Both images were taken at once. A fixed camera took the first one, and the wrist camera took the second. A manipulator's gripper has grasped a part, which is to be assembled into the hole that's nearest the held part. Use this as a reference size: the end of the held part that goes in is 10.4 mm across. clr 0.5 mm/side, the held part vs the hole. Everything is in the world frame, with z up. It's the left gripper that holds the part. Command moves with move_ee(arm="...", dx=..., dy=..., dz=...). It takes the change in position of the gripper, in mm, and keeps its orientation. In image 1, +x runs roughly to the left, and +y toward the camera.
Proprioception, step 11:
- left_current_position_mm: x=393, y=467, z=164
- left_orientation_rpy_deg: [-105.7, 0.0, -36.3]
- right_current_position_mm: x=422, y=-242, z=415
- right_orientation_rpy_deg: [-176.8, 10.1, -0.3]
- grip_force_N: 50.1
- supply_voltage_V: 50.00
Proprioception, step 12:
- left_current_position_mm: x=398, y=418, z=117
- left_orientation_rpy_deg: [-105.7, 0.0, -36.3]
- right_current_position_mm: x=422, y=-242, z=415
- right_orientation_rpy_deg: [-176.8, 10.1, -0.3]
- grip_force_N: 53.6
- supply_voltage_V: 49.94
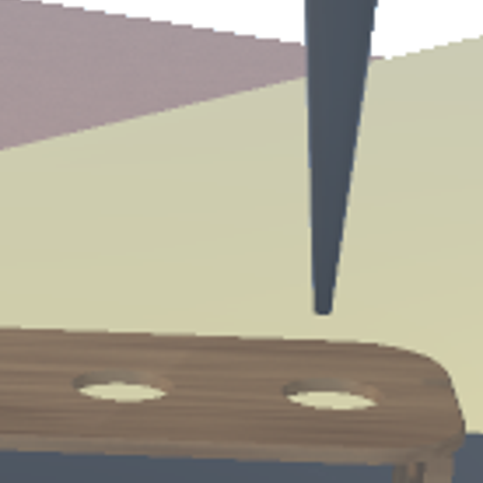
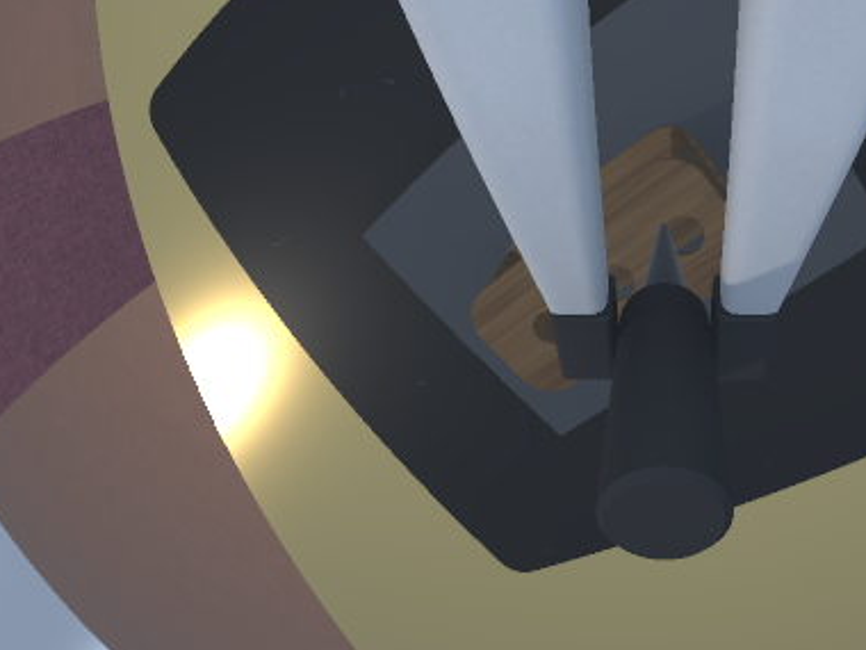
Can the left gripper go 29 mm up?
move_ee(arm="left", dx=0, dy=0, dz=29)
